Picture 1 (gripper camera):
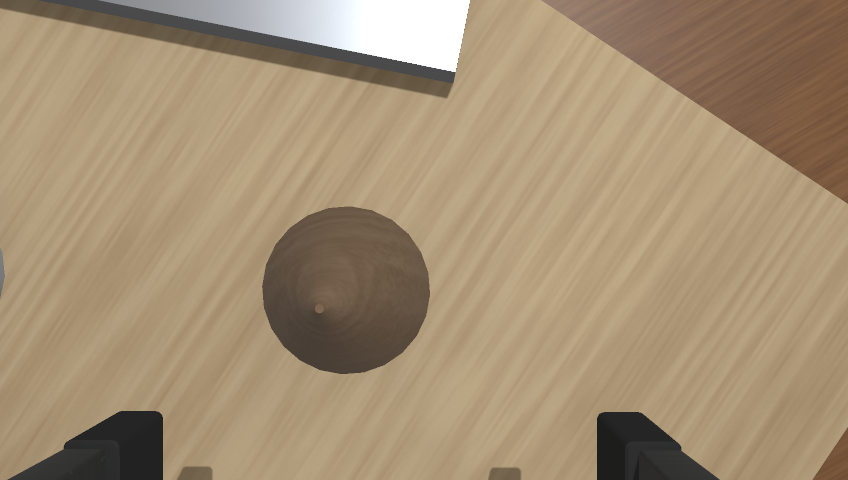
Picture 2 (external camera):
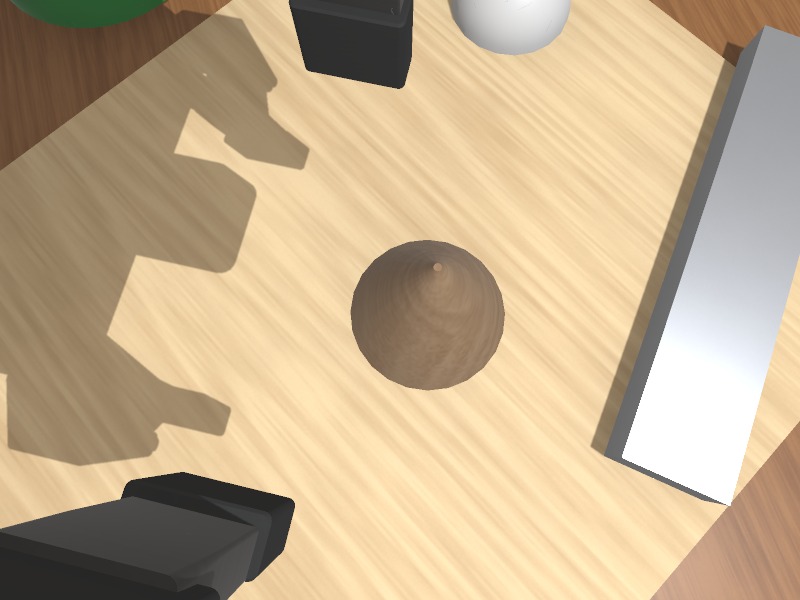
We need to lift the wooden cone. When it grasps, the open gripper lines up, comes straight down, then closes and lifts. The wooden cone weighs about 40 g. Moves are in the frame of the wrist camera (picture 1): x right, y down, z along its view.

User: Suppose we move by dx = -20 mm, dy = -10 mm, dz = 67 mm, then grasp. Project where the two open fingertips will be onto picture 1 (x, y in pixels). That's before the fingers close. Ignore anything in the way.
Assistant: (185, 362) and (475, 363)

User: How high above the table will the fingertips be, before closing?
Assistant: 37 mm

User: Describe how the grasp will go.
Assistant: It slips out as the fingers close.

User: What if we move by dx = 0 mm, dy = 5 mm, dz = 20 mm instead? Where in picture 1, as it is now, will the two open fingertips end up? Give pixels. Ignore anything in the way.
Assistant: (196, 458) and (574, 459)

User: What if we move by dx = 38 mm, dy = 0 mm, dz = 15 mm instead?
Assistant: (347, 444) and (736, 445)

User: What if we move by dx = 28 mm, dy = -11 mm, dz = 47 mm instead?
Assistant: (326, 372) and (649, 373)
